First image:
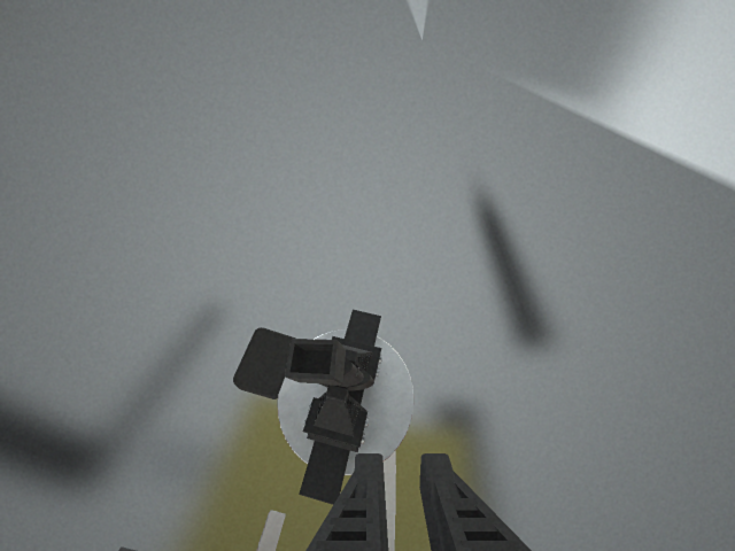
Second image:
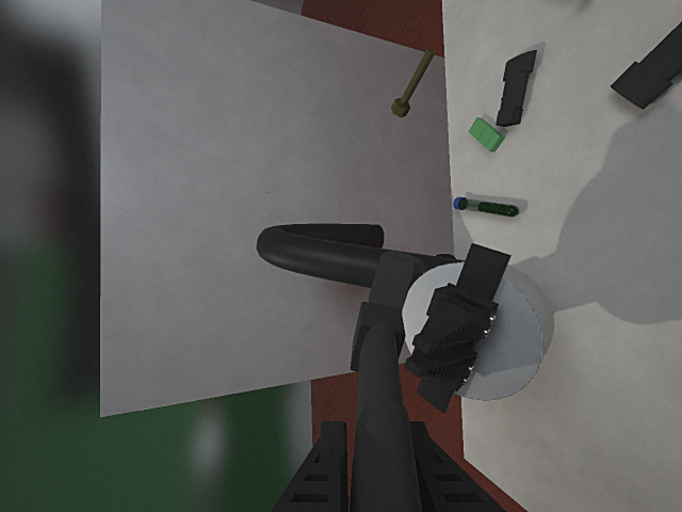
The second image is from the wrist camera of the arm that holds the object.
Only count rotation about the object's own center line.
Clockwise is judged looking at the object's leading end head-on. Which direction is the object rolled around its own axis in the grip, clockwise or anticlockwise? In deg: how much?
Anticlockwise, 9°
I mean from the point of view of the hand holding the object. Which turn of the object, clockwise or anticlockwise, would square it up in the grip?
Anticlockwise
